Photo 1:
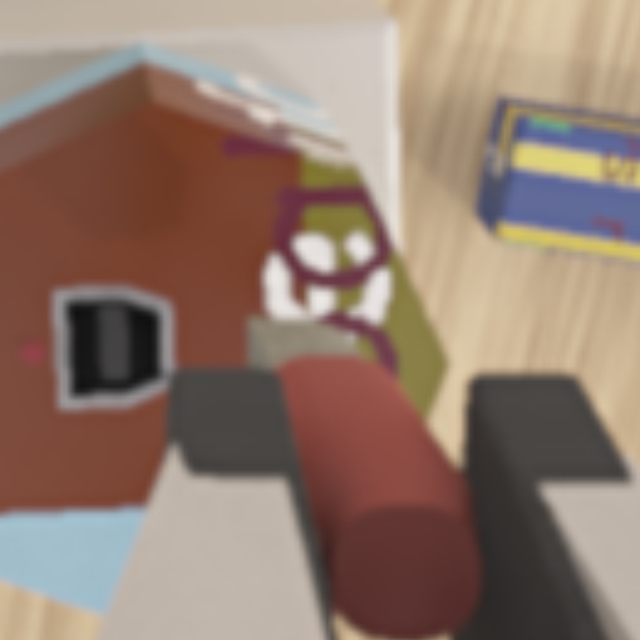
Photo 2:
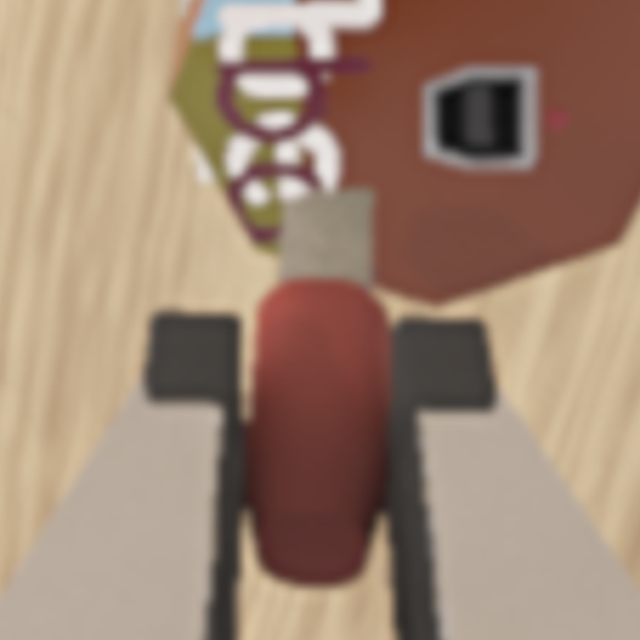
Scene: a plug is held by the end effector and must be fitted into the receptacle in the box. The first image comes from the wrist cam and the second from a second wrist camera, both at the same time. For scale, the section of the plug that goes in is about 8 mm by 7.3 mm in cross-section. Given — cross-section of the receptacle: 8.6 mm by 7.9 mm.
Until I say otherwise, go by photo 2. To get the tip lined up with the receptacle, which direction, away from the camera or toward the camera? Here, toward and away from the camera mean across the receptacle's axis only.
toward
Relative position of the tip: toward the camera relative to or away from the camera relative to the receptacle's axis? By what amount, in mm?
2.4 mm away
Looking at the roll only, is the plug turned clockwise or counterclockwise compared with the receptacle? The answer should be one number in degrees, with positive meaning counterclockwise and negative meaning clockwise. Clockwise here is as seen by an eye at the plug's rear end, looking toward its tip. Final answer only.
-3
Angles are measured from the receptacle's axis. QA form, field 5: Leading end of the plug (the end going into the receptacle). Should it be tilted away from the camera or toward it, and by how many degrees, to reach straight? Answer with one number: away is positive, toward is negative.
6°
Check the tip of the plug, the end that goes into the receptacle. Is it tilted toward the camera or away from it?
Toward the camera
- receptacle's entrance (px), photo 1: (114, 346)
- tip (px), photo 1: (297, 369)
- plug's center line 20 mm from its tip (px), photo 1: (350, 470)
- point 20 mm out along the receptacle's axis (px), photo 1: (123, 459)
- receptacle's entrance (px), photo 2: (479, 118)
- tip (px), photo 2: (328, 224)
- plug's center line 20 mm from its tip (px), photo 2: (318, 395)
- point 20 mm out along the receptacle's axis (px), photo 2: (495, 249)
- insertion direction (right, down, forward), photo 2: [0.10, -0.43, 0.90]
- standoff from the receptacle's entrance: 12.2 mm
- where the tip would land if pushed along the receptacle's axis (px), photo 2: (329, 147)
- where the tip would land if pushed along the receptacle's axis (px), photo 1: (276, 308)
